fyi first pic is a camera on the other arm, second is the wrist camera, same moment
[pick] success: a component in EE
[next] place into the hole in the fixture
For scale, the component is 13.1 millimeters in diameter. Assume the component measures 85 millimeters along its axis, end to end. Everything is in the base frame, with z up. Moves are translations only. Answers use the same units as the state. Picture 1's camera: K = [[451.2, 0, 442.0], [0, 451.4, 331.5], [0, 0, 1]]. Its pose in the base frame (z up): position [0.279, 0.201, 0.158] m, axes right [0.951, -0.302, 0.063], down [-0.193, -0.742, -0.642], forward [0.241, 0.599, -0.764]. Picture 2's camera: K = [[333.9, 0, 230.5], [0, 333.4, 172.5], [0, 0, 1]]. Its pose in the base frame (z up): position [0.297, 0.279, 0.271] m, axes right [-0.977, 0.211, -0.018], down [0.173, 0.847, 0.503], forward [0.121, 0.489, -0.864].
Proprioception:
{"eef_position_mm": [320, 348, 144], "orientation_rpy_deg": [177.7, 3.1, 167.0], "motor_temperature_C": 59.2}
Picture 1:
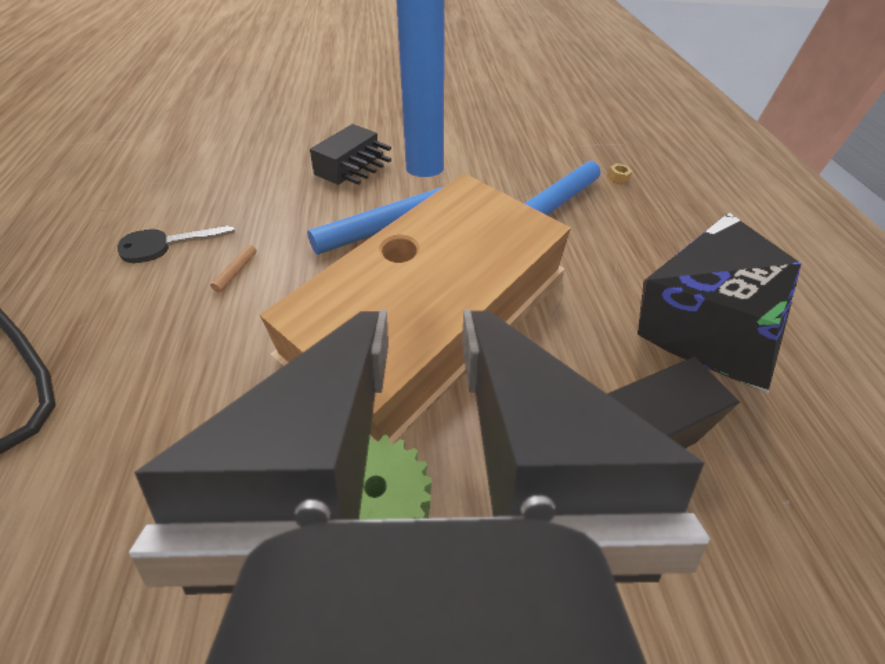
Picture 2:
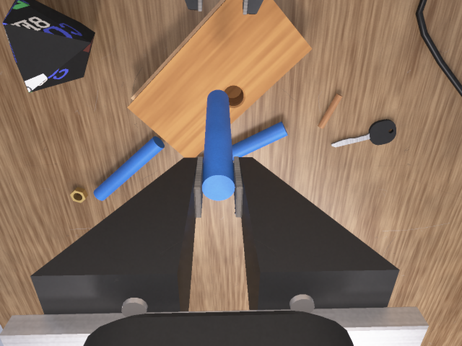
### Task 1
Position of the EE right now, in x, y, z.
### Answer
[320, 348, 144]
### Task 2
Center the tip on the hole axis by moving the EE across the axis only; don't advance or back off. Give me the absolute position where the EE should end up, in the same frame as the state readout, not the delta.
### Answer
[311, 359, 144]
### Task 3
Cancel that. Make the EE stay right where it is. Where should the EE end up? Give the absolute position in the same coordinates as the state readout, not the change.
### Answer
[320, 348, 144]
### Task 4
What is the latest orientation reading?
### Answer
[177.7, 3.1, 167.0]
